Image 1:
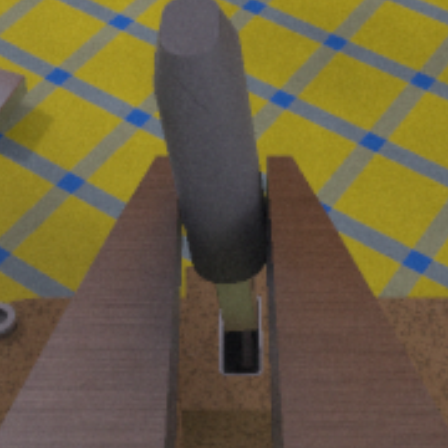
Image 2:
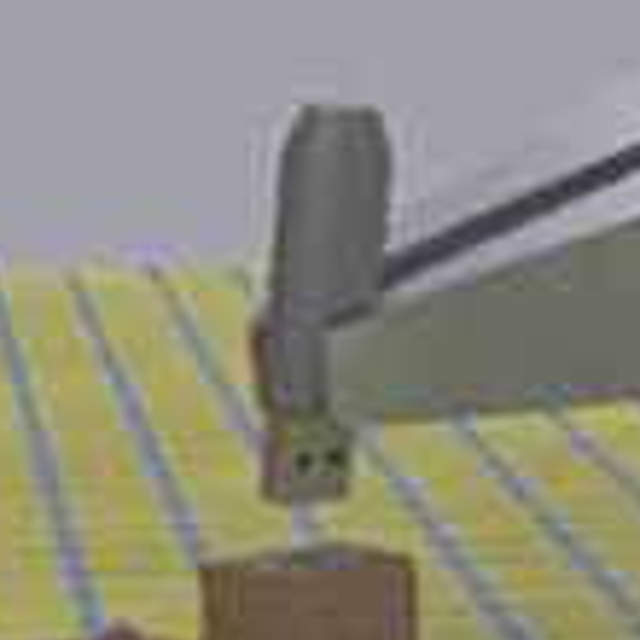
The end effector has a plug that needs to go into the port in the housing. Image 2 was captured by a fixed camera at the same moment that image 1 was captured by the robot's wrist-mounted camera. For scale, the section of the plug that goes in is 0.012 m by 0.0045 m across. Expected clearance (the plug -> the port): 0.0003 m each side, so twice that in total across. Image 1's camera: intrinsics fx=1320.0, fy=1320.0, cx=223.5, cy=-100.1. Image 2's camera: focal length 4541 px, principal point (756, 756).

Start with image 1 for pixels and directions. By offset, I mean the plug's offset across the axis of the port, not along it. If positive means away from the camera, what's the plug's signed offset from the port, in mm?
+0.7 mm
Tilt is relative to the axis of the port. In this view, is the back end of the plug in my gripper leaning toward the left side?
Yes
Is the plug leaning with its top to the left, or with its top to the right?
Top to the left
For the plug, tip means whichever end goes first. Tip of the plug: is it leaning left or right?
Right.
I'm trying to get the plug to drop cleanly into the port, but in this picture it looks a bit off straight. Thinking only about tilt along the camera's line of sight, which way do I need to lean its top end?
Away from the camera
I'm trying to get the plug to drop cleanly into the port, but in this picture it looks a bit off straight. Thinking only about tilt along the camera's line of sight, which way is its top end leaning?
Toward the camera
